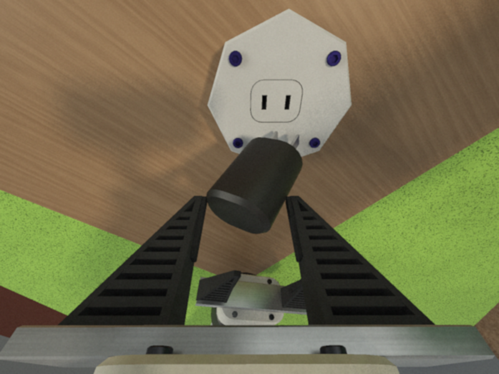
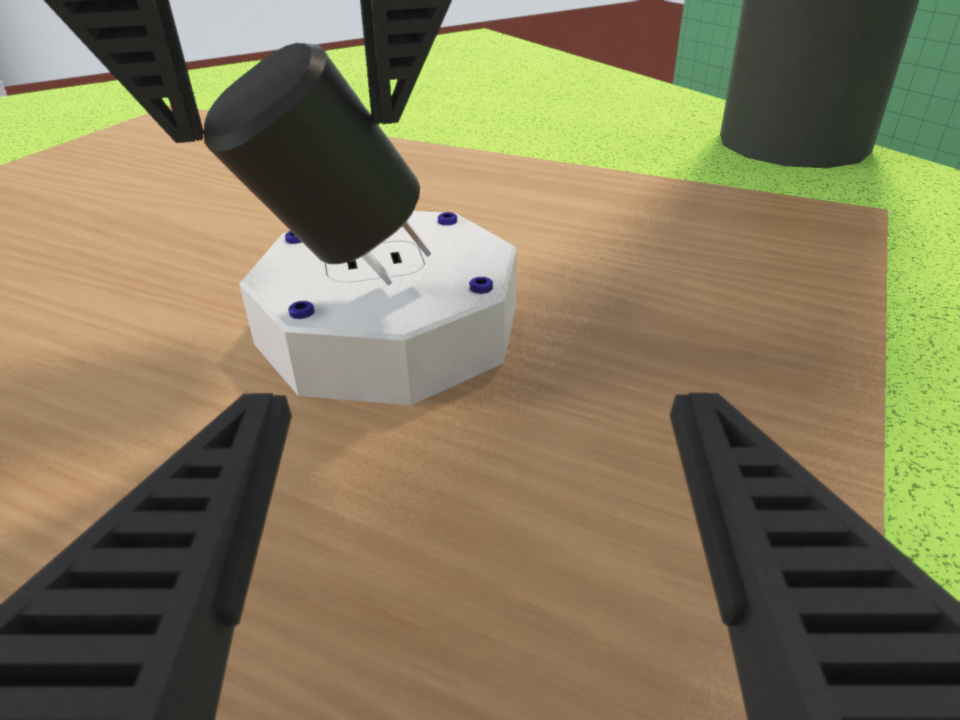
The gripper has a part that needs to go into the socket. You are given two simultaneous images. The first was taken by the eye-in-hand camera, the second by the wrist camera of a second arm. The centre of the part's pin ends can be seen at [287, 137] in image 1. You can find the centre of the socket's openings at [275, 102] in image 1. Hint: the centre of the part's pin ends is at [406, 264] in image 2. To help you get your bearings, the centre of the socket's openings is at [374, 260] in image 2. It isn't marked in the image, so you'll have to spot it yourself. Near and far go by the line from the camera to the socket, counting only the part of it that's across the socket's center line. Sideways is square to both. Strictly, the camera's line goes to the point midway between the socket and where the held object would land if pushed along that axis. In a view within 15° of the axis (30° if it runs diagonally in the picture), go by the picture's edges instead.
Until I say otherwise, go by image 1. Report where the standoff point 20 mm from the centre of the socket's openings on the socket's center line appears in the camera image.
[281, 114]

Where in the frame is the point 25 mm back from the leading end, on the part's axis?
[268, 164]

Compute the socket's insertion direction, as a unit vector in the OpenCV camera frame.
[0.00, -0.61, 0.79]

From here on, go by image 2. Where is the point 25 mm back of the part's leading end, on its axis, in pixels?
[352, 201]

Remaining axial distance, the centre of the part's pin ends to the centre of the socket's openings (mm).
6.5 mm

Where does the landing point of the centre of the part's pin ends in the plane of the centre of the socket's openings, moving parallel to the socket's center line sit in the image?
[408, 285]

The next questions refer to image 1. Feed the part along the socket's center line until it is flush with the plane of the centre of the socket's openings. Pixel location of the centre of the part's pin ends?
[285, 132]

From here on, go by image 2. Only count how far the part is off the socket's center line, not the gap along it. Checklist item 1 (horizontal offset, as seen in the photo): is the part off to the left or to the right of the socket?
Right

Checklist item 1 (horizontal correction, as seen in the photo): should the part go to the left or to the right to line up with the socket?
Left

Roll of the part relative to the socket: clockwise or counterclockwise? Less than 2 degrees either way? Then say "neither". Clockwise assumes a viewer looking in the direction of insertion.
Counterclockwise

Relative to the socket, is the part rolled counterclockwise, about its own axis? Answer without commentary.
Yes

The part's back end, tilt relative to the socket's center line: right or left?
Left

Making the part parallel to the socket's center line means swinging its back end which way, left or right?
Right

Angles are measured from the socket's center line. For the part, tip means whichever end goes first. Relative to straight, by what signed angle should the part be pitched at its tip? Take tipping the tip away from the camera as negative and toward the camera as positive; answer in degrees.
+17°

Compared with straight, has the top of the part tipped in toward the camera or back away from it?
It has tipped 17 degrees in toward the camera.

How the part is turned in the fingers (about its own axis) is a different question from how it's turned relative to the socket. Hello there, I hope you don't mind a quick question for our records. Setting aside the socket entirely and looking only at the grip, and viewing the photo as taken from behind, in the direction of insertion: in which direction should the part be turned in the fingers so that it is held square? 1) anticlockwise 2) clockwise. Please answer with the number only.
2

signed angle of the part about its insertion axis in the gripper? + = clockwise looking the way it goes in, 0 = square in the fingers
-10°

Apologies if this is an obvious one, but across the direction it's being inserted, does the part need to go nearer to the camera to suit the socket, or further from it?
further

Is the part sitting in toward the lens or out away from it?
in
